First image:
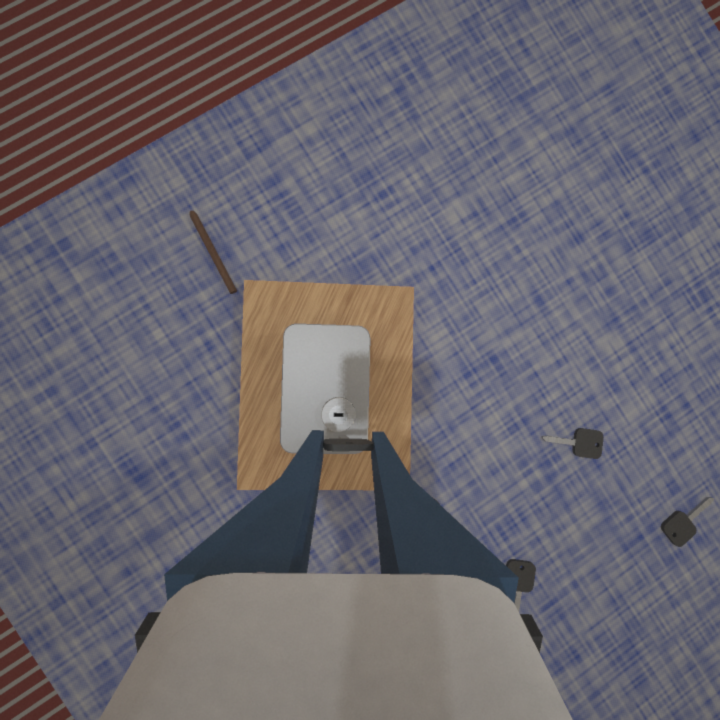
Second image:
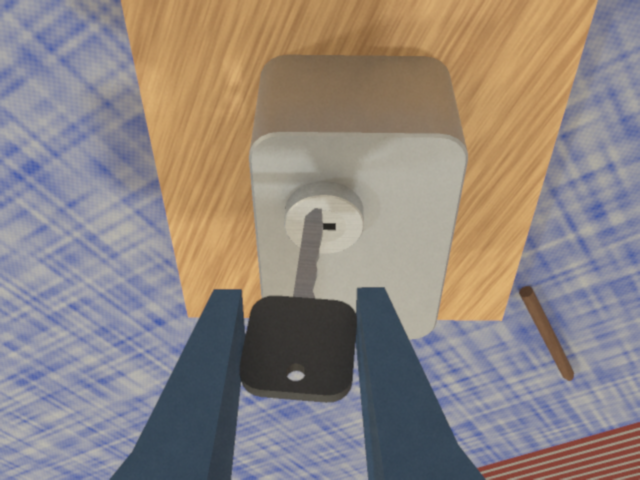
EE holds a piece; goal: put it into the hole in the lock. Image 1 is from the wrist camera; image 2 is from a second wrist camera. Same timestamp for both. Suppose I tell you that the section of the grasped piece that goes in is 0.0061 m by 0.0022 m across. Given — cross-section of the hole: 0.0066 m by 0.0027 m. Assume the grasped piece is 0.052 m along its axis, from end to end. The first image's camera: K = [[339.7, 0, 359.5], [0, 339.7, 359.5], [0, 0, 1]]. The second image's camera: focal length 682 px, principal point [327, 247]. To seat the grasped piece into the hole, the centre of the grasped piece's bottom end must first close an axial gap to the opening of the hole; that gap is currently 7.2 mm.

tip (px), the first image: [340, 436]
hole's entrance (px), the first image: [338, 414]
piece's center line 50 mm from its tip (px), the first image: [350, 447]
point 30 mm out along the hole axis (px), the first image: [338, 422]
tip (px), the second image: [318, 211]
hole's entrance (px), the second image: [324, 226]
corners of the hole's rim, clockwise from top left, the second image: [312, 222], [336, 223], [336, 230], [312, 229]
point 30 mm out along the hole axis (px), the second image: [322, 311]
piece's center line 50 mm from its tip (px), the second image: [294, 387]
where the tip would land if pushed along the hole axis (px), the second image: [318, 192]
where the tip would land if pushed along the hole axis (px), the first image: [340, 433]

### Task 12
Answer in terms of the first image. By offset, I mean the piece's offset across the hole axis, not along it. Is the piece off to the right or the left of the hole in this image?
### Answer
The right

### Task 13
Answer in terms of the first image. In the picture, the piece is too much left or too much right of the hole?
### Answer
Too much right

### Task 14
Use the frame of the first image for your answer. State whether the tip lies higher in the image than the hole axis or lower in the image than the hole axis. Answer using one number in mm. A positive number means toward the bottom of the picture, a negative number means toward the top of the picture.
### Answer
12.1

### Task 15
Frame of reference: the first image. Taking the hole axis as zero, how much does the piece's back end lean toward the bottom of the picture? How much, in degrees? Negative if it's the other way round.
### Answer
-5

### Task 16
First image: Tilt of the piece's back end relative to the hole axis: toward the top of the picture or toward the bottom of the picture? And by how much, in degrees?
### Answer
up, 5°

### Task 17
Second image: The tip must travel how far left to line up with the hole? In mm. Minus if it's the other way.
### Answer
-1.6

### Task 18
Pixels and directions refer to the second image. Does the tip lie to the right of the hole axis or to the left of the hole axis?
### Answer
left
